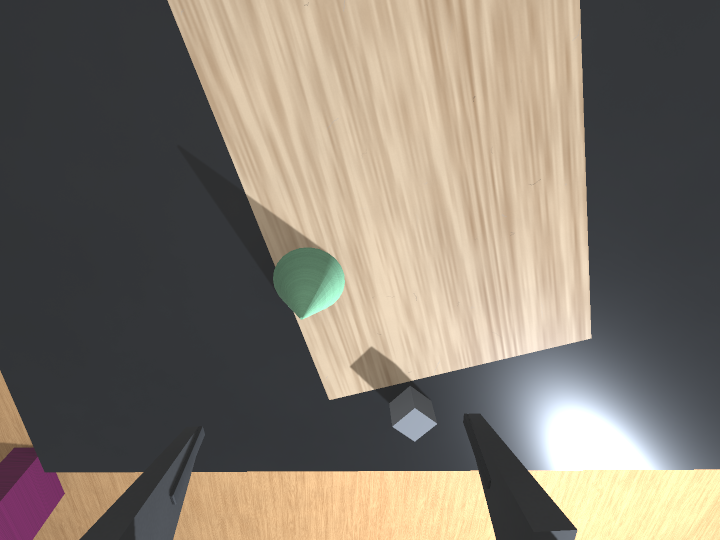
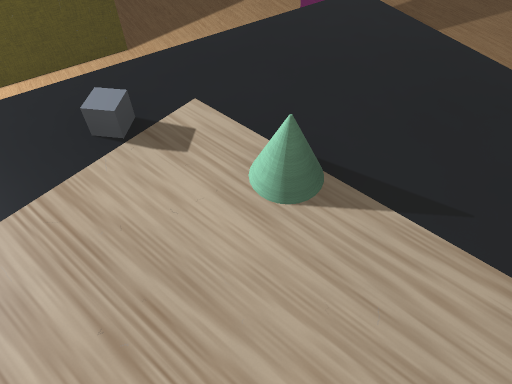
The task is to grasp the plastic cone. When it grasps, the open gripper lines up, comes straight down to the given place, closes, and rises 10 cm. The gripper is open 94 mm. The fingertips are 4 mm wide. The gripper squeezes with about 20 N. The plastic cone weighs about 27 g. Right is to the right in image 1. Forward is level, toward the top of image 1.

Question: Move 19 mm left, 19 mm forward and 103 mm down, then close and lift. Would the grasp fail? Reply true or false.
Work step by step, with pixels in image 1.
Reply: Open fingertips: [223, 265] and [386, 258]
Their height above the table: 29 mm
Way in: clear.
Between the pads: nothing. They close 14 mm to the side of it.
Answer: true
